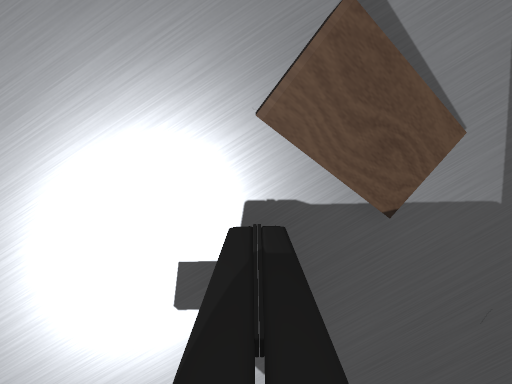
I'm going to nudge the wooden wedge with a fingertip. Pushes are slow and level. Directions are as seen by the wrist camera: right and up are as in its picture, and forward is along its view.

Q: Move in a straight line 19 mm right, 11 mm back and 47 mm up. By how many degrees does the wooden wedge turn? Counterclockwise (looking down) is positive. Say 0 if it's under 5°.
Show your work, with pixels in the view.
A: The push goes from (257, 235) to (326, 74).
In the view, it goes mostly up.
The center of mass is at (348, 108).
The push's line passes left of the center of mass.
Pushing up, left of the center of mass, turns it clockwise.
Answer: -28
